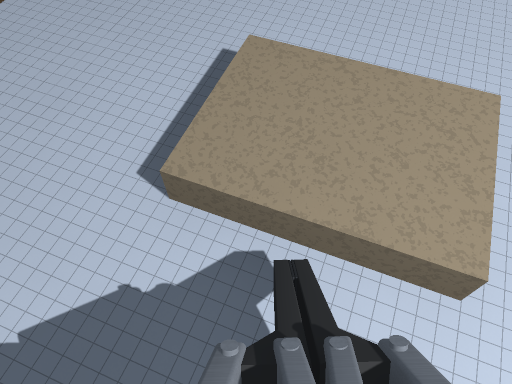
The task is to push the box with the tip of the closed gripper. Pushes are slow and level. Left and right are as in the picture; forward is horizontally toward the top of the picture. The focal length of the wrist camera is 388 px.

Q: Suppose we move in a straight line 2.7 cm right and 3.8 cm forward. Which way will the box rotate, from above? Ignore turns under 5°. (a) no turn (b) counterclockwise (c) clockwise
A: b
